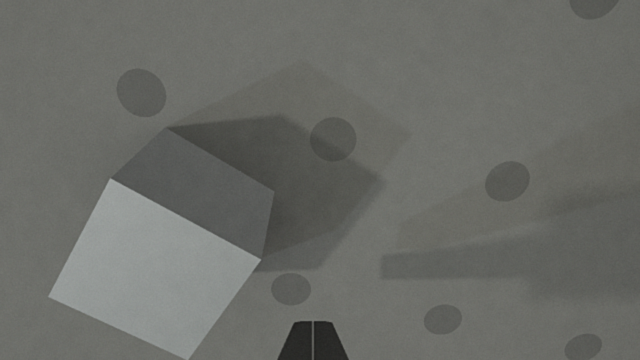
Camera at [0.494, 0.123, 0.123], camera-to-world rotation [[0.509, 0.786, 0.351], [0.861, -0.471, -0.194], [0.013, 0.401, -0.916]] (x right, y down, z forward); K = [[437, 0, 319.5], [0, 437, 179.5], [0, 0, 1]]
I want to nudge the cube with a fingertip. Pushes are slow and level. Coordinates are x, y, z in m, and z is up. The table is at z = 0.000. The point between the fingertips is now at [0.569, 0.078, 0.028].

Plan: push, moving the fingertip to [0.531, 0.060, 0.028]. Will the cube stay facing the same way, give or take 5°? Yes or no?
Yes

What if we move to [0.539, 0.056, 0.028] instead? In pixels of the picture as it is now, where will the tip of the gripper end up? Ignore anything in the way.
[183, 290]
